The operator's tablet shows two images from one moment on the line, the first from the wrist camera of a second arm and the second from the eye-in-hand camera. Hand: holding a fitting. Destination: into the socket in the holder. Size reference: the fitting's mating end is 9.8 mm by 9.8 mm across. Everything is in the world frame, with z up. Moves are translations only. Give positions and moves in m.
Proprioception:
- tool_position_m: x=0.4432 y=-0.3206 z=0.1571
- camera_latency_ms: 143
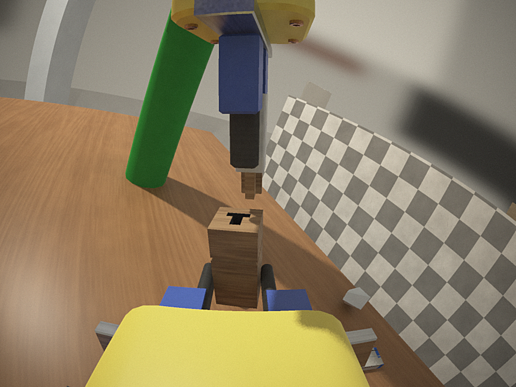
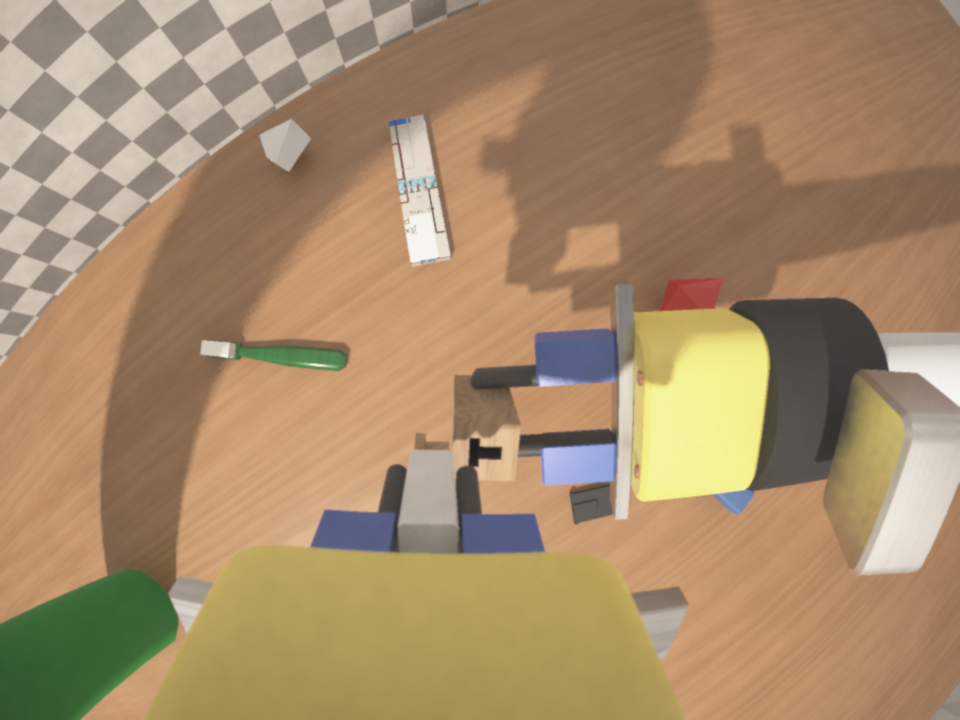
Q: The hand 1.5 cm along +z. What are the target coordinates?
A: x=0.4432 y=-0.3206 z=0.1721
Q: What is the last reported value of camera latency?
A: 143 ms
